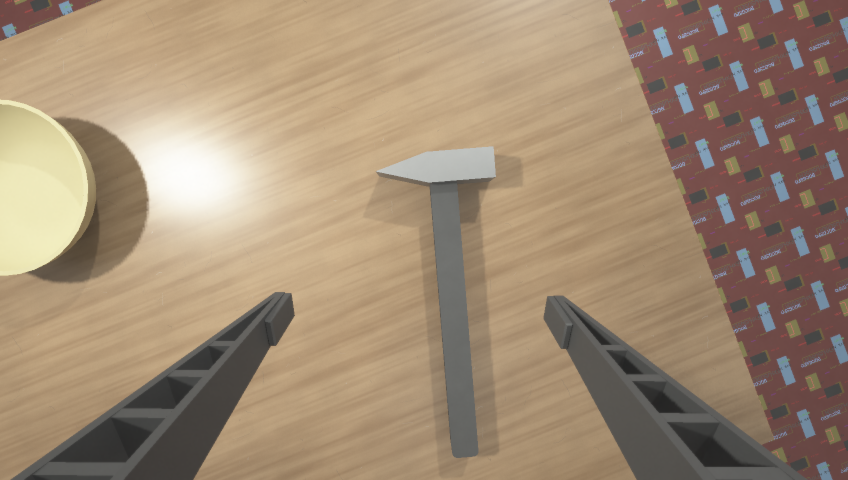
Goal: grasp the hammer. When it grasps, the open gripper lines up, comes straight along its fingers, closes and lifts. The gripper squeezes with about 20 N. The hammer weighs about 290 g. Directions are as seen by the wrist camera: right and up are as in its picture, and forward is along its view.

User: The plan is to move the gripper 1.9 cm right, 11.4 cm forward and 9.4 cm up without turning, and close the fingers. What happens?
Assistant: The fingers miss it, and close on air.
